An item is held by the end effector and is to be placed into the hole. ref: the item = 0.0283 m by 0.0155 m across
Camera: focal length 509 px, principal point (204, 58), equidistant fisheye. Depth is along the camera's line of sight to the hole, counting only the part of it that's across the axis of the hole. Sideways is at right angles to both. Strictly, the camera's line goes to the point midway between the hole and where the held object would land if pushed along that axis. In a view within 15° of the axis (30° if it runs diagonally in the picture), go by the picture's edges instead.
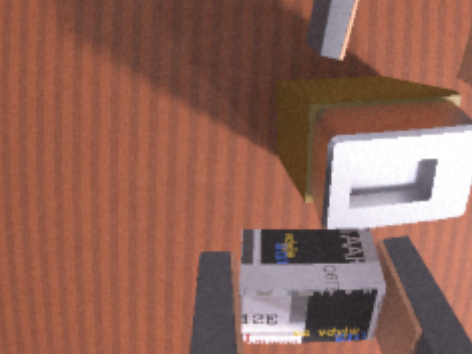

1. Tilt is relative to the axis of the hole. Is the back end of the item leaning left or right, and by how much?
Left, 6°

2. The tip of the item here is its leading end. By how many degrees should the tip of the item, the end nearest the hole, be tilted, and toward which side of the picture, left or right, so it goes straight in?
6° to the left

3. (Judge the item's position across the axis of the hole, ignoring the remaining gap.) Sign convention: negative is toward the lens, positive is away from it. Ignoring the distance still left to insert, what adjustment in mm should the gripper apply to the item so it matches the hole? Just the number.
23.9

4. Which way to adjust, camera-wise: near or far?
Far.

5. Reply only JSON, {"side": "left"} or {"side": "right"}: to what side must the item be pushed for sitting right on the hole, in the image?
{"side": "right"}
